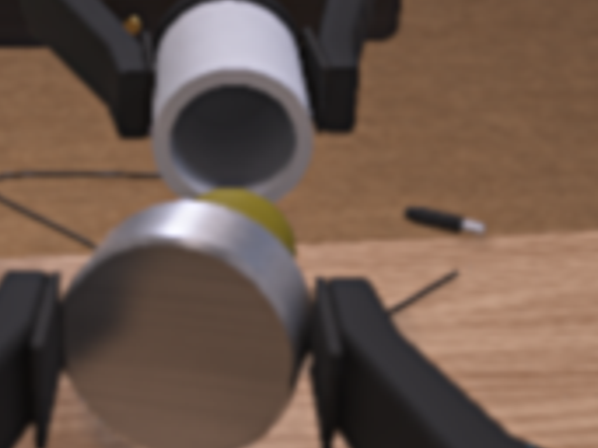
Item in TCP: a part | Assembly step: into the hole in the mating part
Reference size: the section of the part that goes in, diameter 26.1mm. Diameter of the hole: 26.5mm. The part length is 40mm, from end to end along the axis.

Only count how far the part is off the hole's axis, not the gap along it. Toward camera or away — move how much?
3 mm away from the camera.
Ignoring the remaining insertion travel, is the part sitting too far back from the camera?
No.
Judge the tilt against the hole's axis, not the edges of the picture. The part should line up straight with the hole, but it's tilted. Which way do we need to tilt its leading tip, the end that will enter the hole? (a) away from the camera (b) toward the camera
b
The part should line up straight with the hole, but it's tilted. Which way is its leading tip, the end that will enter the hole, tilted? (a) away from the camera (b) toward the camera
a
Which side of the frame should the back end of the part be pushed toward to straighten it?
Right
